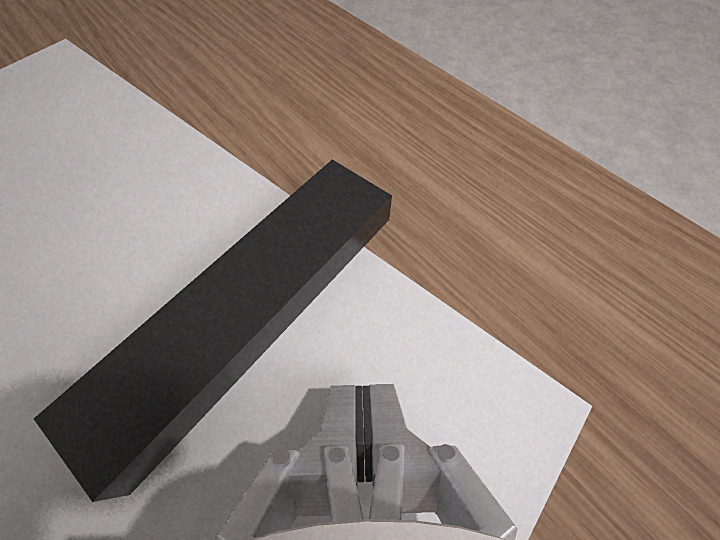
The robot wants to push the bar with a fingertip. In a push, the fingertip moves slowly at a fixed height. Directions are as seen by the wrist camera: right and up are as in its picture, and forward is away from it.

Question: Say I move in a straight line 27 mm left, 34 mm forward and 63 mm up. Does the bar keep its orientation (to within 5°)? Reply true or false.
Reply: false

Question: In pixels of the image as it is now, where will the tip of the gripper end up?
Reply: (304, 238)

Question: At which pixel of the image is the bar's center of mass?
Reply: (248, 298)

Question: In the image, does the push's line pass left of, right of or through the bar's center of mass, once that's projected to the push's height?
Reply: Right of it

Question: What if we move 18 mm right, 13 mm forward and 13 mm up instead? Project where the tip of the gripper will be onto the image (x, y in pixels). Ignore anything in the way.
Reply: (406, 358)
